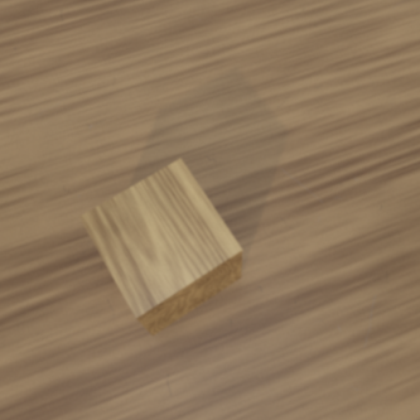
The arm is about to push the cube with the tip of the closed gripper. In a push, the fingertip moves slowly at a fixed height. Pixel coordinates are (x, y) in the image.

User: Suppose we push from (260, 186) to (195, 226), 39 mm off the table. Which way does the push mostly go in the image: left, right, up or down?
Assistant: left

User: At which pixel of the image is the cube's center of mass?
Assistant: (166, 249)

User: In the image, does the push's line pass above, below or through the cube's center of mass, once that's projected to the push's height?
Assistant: Through it

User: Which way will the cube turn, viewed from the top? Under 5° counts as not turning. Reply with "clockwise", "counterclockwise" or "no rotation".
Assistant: no rotation
